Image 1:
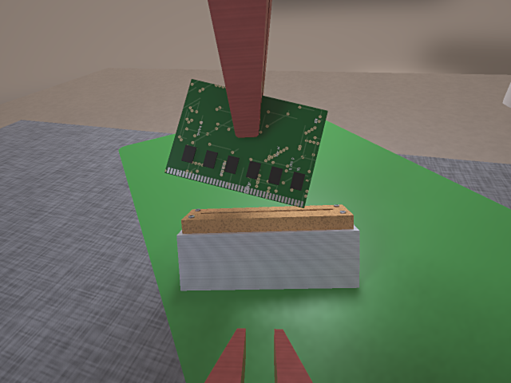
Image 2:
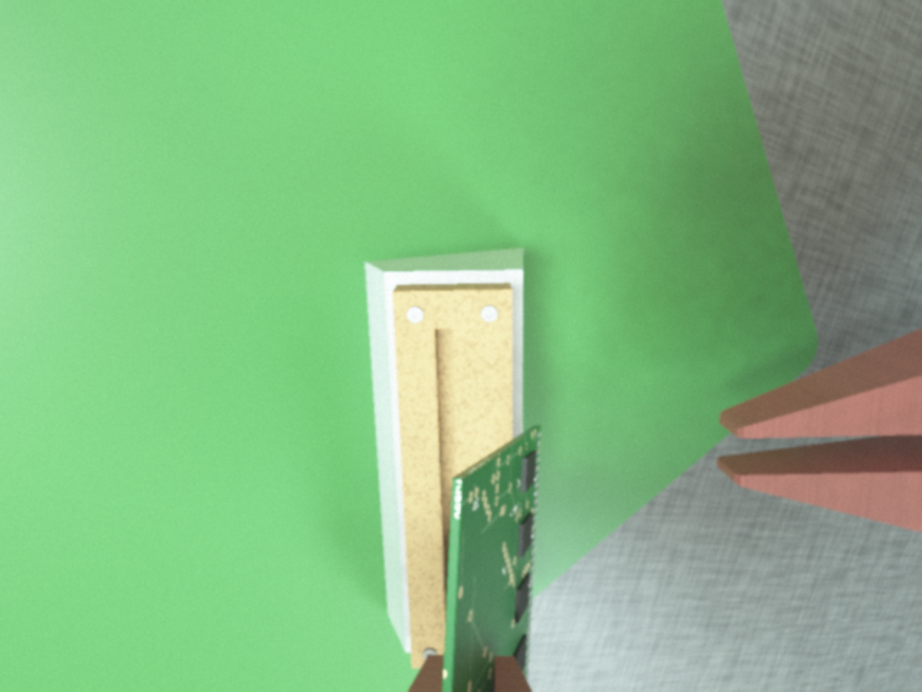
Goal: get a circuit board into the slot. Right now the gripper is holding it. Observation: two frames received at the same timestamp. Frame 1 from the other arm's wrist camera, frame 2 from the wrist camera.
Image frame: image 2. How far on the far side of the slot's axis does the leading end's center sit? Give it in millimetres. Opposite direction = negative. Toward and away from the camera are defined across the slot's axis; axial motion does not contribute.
19.5
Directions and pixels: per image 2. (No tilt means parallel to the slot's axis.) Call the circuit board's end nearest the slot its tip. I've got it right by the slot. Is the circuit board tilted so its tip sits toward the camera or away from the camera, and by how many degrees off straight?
Tip away from the camera, 17°
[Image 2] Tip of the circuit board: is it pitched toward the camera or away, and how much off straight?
Away, 17°
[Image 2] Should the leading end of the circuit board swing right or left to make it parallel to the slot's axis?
left
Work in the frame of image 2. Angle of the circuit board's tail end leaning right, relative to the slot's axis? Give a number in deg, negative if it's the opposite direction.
-16
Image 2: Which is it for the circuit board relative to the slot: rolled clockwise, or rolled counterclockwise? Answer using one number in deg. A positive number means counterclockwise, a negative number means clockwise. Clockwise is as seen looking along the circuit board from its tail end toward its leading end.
-1
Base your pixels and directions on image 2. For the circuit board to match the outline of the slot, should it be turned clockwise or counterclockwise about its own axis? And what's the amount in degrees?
1 deg counterclockwise
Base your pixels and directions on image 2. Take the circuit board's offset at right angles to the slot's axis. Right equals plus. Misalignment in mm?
19.9 mm
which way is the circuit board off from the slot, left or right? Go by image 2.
right
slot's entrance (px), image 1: (266, 211)
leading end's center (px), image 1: (233, 190)
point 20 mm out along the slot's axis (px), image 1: (265, 182)
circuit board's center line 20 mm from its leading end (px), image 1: (241, 159)
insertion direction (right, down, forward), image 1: [0.04, 0.98, 0.18]
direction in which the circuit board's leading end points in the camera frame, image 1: [-0.25, 0.96, -0.08]
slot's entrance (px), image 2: (448, 498)
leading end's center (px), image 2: (528, 609)
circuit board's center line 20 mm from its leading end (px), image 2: (509, 646)
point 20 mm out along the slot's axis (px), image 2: (444, 542)
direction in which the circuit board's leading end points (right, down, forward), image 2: [0.30, -0.01, 0.95]
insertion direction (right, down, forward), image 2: [0.03, -0.29, 0.96]
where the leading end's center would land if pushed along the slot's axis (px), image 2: (523, 561)
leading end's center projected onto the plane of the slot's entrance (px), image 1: (235, 220)
